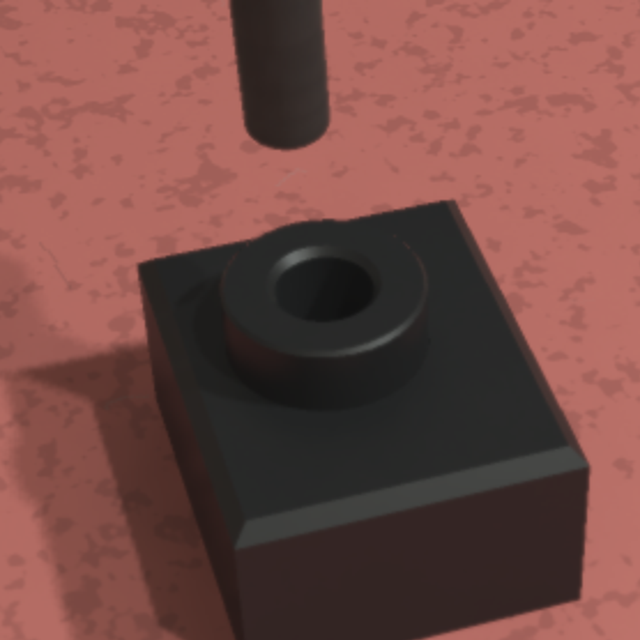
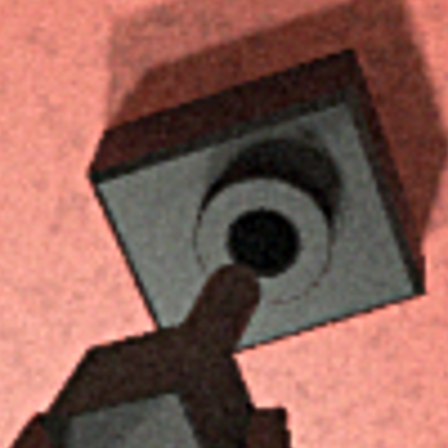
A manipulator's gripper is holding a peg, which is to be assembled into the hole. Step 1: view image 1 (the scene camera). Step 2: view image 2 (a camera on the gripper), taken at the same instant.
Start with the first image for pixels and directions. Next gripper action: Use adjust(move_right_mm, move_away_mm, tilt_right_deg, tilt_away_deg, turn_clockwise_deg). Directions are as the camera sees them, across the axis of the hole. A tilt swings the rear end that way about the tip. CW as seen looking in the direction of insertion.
adjust(2.4, 2.4, 1, 8, 0)
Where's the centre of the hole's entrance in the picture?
[324, 283]
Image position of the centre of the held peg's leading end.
[287, 124]
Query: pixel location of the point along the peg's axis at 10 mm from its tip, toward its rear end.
[279, 41]
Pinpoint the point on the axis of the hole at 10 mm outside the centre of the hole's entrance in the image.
[319, 203]
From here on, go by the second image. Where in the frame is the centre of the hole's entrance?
[263, 243]
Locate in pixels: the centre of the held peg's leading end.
[235, 288]
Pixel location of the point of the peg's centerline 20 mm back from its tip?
[201, 351]
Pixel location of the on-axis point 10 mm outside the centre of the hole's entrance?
[259, 270]
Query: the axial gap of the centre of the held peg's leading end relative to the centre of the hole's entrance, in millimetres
21.1
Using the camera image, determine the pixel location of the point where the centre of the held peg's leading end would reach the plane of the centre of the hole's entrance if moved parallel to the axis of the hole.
[245, 229]
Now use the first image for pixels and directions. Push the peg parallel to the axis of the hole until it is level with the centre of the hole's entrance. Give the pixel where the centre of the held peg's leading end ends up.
[300, 300]
